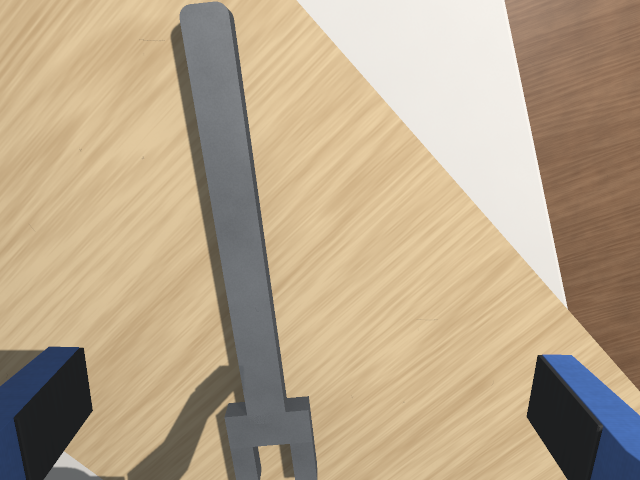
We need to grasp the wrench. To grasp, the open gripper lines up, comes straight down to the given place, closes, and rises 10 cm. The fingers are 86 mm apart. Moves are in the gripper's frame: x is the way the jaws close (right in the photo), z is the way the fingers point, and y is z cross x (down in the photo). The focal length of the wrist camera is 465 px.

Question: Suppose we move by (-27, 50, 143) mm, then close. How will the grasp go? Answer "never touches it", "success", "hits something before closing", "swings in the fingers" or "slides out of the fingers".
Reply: success
